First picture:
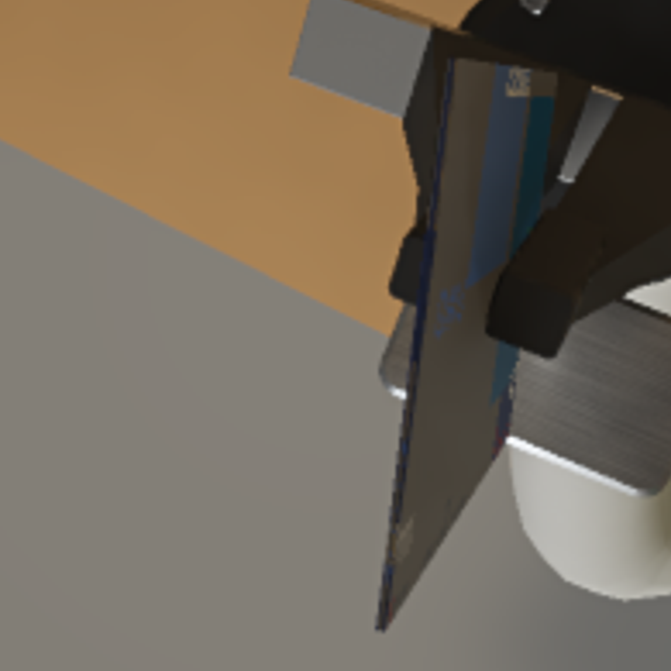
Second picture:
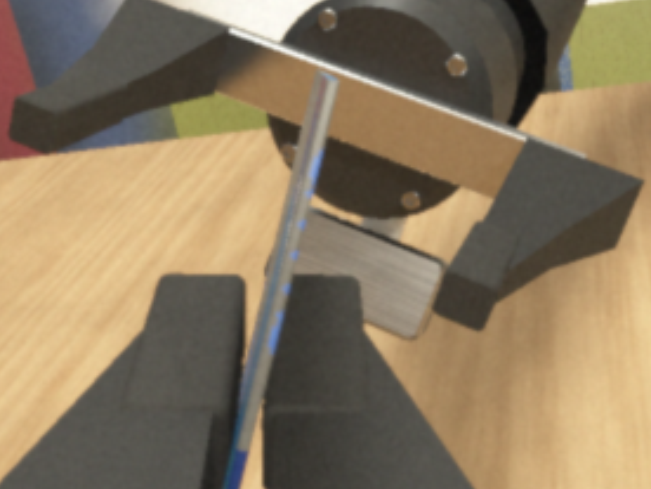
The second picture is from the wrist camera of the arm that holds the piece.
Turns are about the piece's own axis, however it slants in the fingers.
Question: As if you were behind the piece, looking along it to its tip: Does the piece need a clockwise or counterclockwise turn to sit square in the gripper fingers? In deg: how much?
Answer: counterclockwise, 13°
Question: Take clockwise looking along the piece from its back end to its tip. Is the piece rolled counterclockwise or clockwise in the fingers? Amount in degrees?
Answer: clockwise, 13°
